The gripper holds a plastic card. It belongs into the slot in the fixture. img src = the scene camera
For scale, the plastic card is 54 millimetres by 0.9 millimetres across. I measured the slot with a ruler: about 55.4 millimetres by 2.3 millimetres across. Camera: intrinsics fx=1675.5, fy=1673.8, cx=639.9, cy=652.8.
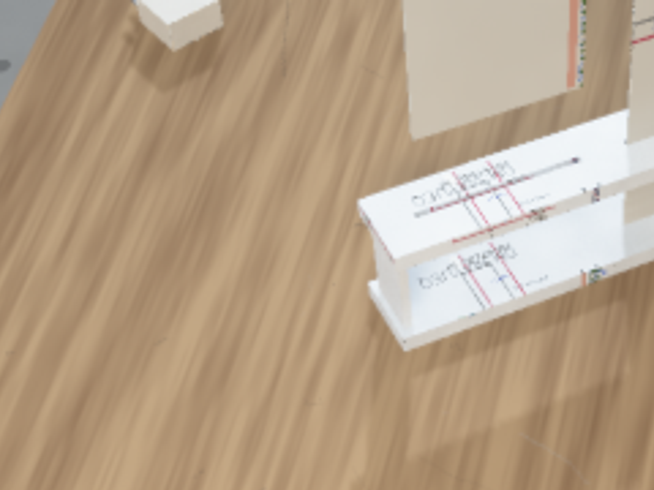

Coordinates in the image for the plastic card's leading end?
(498, 113)
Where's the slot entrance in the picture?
(498, 186)
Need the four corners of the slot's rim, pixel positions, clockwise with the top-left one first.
(413, 213), (578, 156), (581, 161), (416, 218)
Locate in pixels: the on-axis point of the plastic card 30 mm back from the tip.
(497, 25)
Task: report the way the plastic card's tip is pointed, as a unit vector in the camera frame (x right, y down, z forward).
[-0.06, 0.52, 0.85]
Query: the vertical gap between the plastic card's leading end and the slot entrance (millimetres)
27.6 mm
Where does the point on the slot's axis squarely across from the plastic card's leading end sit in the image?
(496, 113)
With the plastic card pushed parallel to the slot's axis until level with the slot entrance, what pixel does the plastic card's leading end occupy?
(500, 186)
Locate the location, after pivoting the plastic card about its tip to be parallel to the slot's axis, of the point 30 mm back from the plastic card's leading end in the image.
(495, 24)
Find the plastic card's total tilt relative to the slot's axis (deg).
1°
